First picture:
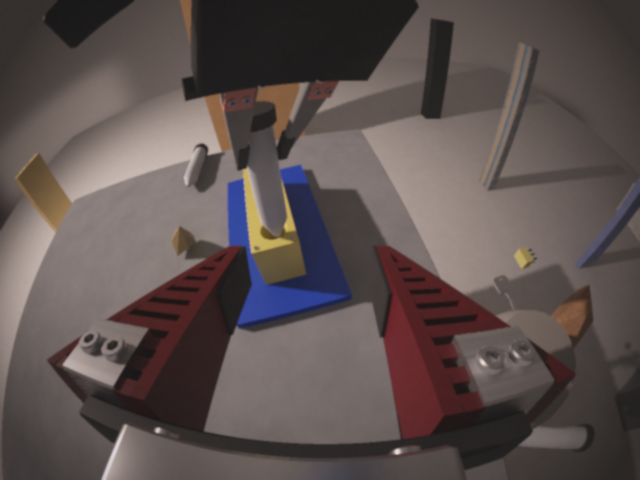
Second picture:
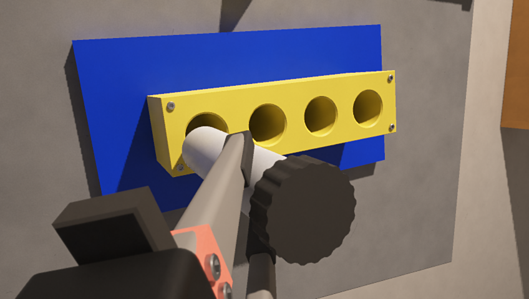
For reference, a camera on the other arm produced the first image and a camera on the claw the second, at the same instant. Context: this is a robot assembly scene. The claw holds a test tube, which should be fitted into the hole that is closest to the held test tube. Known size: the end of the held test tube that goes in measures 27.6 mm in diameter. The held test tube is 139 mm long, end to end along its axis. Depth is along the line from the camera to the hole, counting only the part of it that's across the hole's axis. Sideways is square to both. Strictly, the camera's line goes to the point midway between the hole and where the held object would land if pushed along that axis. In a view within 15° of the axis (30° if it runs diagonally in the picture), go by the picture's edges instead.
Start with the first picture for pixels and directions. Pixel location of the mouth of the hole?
(273, 229)
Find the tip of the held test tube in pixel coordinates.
(277, 234)
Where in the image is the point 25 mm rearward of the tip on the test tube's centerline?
(273, 217)
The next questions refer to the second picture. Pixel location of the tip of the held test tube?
(193, 142)
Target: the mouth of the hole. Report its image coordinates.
(207, 135)
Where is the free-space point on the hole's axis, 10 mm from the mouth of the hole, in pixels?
(211, 136)
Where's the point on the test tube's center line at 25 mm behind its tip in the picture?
(205, 149)
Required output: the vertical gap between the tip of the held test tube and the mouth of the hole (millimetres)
0
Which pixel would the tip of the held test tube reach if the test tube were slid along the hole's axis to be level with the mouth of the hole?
(193, 142)
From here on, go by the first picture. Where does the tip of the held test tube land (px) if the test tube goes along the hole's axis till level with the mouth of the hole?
(277, 234)
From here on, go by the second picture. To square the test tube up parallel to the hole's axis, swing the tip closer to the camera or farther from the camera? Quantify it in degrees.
2° farther
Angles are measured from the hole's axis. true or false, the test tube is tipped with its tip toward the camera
true
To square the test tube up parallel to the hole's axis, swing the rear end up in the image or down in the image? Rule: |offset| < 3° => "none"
none
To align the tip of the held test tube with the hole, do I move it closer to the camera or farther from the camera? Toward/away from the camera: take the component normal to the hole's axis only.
farther
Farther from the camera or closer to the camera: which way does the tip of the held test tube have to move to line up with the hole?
farther
